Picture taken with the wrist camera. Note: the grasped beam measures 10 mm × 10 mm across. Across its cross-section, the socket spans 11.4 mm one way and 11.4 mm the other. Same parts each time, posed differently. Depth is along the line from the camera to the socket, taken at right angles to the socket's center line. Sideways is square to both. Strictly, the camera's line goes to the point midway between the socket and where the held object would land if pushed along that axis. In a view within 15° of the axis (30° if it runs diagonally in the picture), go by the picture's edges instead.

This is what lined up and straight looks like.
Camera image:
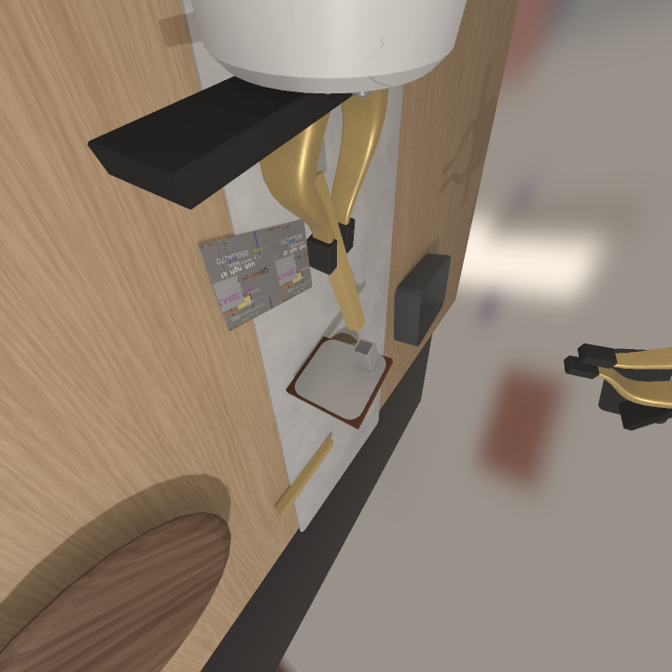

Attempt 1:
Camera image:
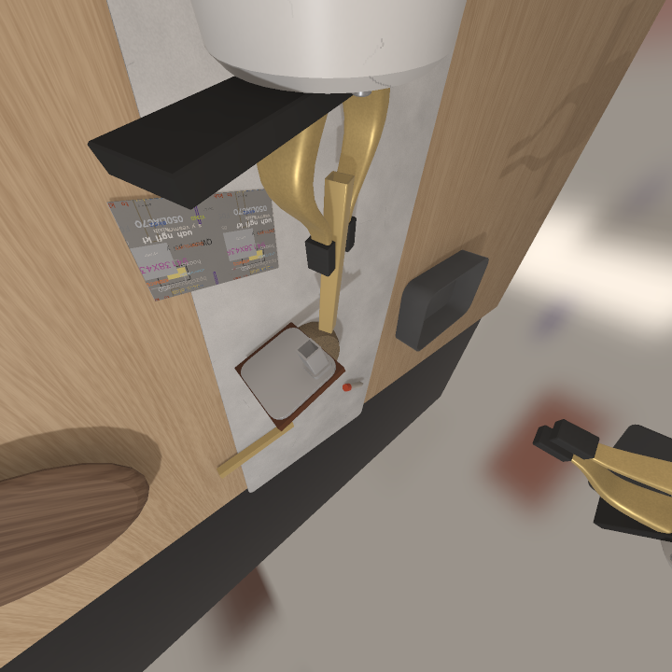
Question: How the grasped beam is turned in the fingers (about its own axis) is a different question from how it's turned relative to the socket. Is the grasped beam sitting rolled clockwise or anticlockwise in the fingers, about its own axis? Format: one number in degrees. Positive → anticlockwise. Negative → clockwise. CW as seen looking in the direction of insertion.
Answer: 11
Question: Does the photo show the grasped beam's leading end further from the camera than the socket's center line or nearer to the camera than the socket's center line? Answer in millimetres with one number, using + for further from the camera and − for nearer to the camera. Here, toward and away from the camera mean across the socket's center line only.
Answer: 7.1
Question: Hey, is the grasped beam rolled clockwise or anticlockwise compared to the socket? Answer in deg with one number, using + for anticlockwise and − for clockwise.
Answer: 29
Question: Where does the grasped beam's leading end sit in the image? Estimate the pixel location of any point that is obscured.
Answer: (327, 326)
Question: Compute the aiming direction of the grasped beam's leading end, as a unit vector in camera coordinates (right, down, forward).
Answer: [-0.08, 0.60, 0.80]

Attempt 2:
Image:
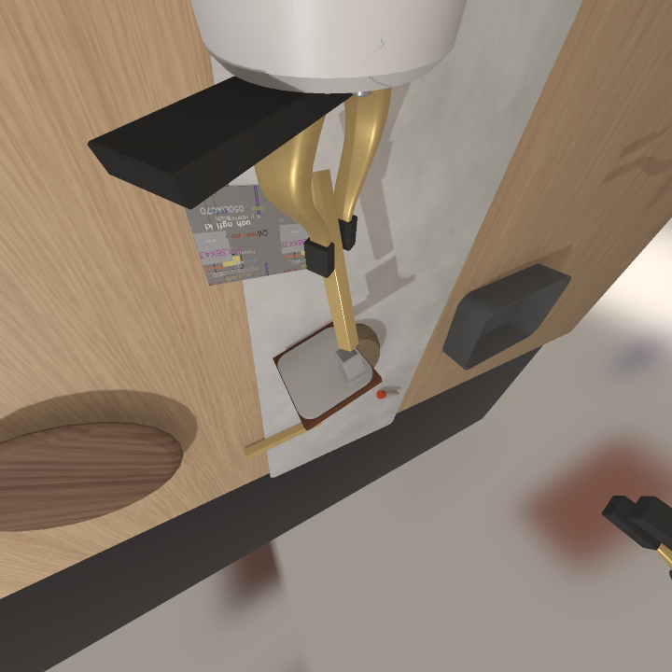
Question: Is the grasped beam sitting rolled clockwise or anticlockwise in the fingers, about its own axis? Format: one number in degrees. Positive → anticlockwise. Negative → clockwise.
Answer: 1
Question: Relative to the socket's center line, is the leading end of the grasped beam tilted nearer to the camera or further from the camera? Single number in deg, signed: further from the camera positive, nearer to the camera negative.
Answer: -16
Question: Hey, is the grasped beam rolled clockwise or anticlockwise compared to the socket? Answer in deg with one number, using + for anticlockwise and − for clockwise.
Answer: 30
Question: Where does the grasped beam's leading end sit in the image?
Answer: (348, 345)
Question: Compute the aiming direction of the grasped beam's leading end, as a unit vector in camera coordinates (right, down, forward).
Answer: [0.19, 0.82, 0.53]

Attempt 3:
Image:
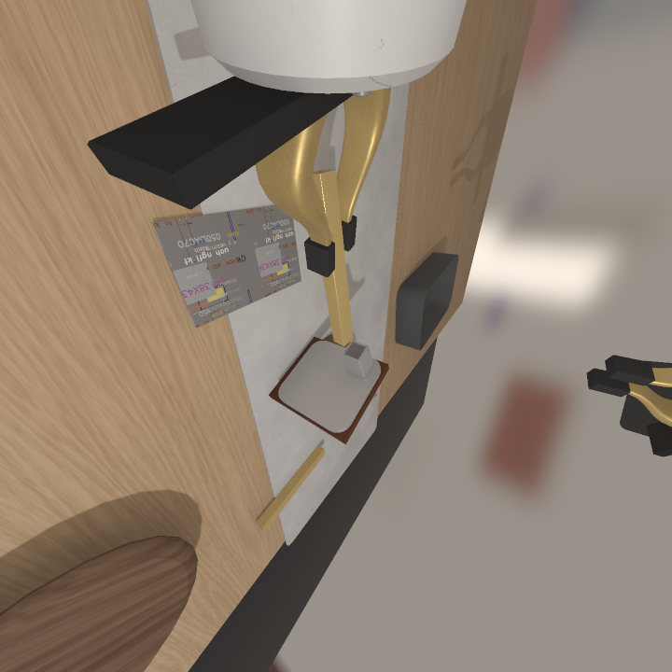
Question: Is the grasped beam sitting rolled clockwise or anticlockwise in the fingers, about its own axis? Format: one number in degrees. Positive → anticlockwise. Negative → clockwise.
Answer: -11
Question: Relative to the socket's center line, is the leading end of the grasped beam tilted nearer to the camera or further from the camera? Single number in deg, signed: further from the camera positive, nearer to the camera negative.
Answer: -8
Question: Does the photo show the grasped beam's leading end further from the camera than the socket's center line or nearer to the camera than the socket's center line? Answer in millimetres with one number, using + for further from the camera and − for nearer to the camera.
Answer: 5.0
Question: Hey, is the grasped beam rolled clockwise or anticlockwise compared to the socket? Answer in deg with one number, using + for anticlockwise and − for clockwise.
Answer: -9
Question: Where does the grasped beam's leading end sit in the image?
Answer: (343, 339)
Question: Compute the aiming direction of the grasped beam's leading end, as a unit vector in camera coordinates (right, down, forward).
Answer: [0.13, 0.76, 0.63]

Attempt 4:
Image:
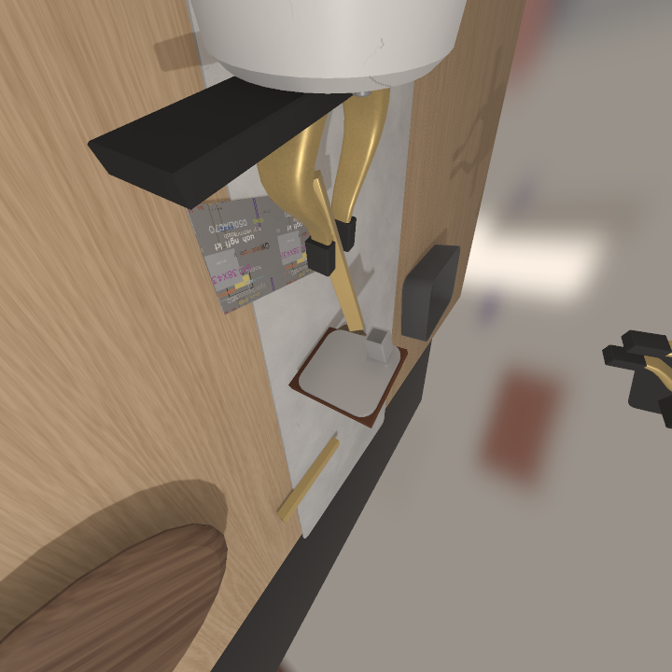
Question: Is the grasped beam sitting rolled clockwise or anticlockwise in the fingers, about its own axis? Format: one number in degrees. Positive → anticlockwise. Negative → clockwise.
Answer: 29
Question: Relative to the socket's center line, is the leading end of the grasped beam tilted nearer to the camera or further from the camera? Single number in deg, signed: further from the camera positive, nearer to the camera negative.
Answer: 0
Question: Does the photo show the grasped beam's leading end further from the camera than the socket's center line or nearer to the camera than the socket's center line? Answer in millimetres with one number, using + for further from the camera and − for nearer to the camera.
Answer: 8.4
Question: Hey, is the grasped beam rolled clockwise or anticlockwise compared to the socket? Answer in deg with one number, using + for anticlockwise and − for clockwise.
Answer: 29
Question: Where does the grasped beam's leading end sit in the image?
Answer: (356, 325)
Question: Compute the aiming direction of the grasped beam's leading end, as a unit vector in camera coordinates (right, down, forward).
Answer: [0.28, 0.60, 0.75]

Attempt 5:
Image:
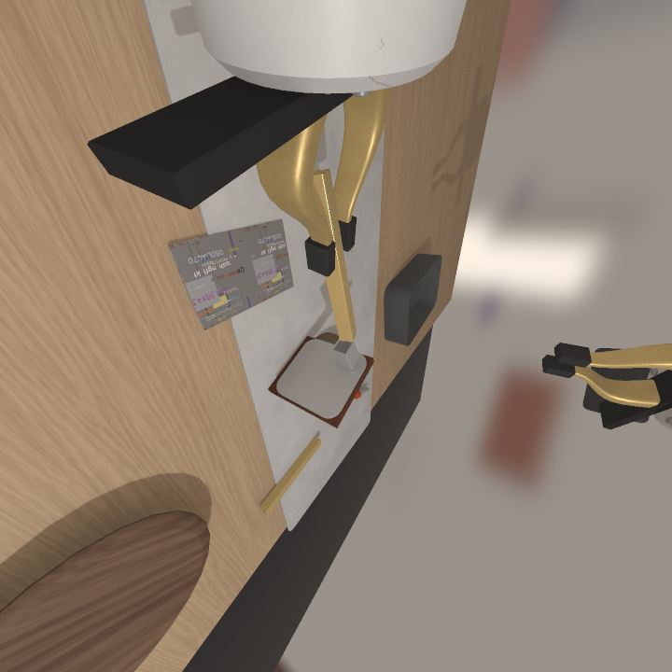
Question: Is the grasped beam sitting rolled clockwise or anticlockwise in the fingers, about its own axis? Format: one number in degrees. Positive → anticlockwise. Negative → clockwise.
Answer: 16
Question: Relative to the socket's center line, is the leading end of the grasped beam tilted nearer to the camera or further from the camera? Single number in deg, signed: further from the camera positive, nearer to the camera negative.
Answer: -7
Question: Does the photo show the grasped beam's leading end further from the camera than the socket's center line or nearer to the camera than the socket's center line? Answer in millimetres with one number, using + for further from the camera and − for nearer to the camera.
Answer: -12.7
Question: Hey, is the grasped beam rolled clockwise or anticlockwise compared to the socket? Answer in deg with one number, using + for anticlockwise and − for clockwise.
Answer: 16
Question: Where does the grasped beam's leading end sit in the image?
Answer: (348, 336)
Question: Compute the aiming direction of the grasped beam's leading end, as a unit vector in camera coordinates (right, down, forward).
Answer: [0.18, 0.73, 0.66]

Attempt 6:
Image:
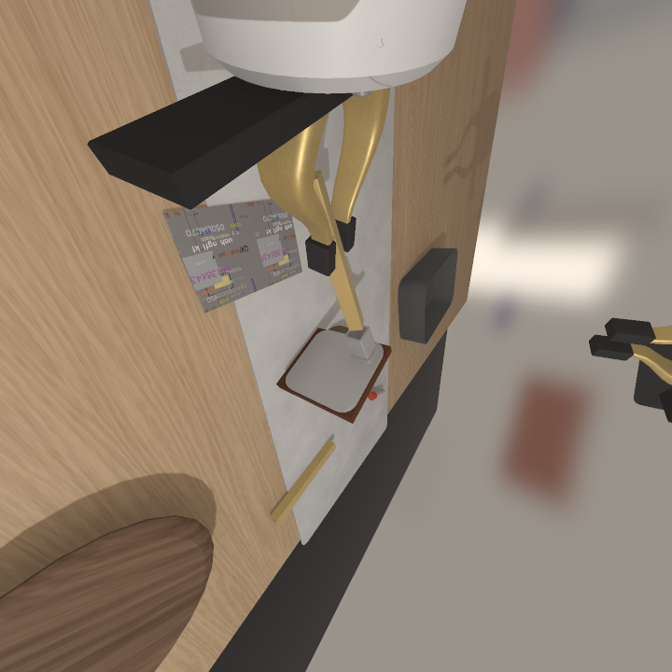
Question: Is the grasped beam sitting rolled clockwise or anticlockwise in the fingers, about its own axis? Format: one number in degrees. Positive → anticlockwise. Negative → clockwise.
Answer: 24
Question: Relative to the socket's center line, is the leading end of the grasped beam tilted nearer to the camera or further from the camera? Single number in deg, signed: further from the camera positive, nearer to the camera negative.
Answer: 3
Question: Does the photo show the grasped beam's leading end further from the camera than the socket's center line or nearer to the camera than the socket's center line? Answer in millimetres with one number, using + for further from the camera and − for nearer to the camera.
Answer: 2.0
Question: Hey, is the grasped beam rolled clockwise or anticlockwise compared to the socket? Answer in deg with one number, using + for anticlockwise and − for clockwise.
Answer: 24
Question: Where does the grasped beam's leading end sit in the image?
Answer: (356, 325)
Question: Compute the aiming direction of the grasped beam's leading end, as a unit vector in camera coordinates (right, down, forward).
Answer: [0.28, 0.60, 0.75]

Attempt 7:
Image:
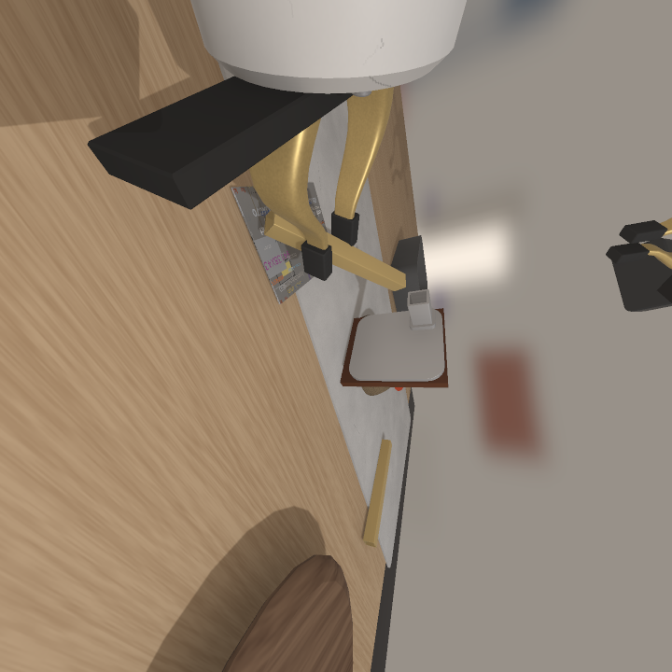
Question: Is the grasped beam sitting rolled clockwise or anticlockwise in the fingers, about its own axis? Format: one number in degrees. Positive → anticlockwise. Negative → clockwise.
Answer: 9
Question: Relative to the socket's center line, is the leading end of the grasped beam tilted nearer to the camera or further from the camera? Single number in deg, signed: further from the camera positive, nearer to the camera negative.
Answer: 21
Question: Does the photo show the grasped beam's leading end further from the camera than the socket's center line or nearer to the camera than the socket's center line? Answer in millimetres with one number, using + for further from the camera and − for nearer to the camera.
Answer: 4.2
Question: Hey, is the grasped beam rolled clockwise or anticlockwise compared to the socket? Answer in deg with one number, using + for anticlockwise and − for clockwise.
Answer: -5
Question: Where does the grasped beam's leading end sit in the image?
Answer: (399, 282)
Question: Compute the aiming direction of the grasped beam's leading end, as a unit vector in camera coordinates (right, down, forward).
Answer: [0.76, 0.14, 0.63]
